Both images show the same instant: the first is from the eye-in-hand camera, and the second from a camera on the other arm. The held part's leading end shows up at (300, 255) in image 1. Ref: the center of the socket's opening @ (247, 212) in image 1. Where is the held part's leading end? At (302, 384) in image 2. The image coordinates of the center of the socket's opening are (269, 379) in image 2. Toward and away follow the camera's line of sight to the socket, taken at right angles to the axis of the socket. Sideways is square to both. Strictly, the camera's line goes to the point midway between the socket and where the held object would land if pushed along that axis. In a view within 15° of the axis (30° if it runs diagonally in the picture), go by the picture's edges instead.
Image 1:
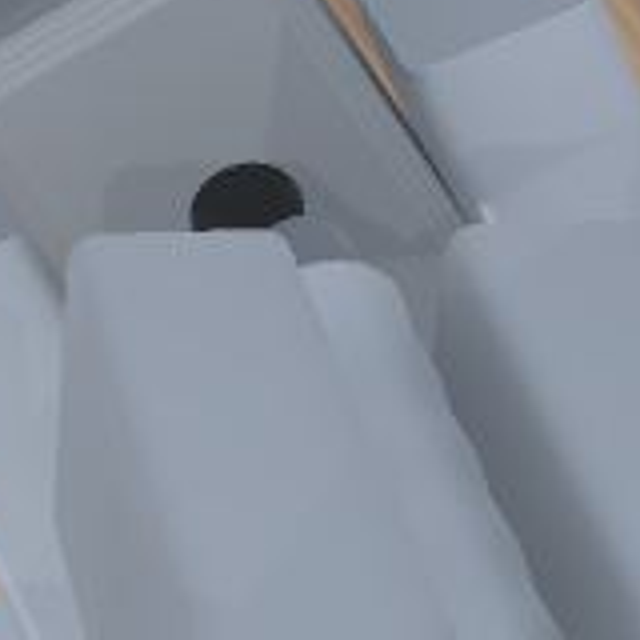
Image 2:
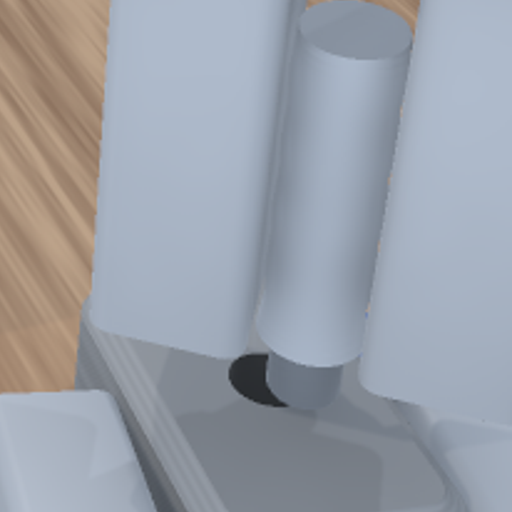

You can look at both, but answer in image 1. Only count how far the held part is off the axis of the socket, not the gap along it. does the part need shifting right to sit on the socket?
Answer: no
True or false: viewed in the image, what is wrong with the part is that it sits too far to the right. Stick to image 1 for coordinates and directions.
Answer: True
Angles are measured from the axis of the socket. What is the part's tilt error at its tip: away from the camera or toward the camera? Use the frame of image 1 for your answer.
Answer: The tip is off by 3° toward the camera.
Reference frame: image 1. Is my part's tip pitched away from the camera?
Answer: No.
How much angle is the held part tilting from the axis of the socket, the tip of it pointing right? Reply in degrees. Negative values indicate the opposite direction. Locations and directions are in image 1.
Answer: 2
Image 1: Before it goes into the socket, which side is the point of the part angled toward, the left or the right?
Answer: It's angled toward the right.
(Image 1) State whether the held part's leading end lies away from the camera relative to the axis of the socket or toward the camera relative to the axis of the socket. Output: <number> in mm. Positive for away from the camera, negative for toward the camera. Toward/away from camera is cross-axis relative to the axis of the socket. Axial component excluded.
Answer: 2.7
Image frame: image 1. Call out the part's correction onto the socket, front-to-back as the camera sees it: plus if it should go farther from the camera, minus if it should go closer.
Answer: -2.7 mm
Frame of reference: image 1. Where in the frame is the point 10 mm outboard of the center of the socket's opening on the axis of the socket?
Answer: (297, 316)
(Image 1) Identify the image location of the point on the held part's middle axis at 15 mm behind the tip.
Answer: (379, 436)
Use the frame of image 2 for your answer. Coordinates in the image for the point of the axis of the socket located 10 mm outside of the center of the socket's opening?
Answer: (284, 281)
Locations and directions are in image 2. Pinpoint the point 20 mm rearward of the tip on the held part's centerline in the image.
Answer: (331, 187)
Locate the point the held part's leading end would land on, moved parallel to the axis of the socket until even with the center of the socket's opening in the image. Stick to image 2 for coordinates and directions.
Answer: (299, 401)
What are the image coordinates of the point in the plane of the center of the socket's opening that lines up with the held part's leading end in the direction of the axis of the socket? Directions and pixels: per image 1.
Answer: (292, 238)
